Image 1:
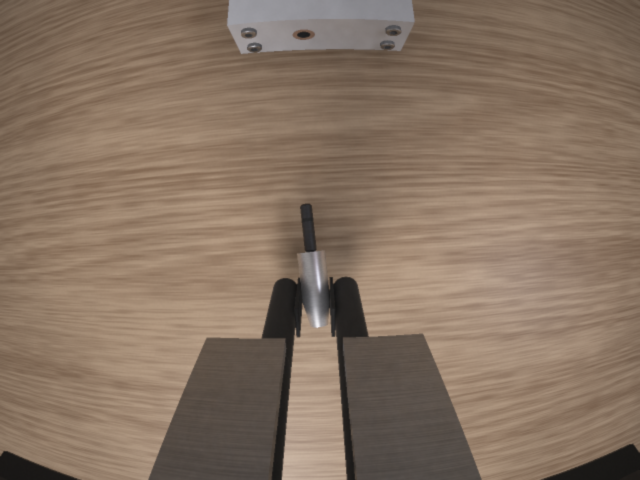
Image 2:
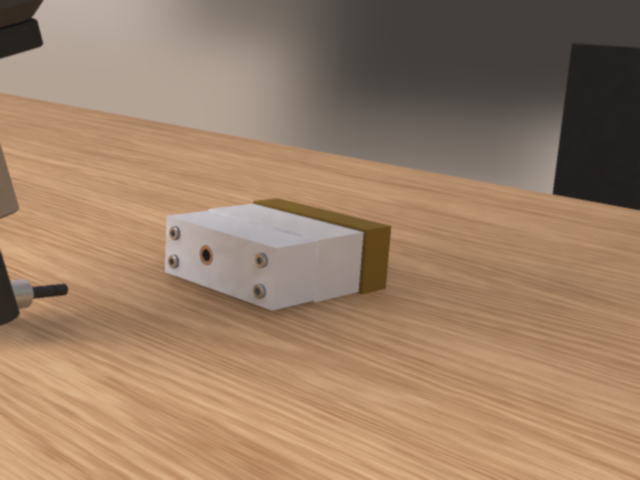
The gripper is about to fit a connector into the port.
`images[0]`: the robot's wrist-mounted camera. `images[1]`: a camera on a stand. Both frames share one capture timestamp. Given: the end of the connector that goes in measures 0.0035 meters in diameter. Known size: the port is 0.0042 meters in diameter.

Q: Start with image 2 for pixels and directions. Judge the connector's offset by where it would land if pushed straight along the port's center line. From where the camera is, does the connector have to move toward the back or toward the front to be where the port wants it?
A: front
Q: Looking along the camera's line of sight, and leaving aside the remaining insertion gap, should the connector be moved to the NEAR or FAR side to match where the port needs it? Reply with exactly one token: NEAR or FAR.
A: NEAR
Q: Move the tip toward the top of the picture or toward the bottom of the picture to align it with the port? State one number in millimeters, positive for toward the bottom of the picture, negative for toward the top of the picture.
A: -3.1
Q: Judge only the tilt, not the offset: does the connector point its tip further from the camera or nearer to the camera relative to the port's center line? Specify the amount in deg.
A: Further, 7 degrees
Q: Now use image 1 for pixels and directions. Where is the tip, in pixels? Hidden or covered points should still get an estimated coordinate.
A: (305, 204)
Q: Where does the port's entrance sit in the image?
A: (303, 34)
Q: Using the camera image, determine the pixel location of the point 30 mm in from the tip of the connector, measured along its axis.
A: (317, 306)
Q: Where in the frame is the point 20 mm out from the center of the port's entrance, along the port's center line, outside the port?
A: (304, 92)
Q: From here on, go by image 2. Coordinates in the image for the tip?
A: (65, 289)
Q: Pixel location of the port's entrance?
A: (206, 255)
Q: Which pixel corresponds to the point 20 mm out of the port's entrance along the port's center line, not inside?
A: (157, 263)
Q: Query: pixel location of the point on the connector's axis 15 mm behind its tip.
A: (21, 293)
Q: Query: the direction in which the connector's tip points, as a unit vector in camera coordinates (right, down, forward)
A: [0.60, -0.04, 0.80]
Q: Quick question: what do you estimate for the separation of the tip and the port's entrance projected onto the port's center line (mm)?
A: 52.8 mm
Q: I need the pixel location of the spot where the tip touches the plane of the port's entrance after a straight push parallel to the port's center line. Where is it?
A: (205, 264)
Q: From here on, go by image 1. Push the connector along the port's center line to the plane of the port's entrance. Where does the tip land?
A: (303, 39)
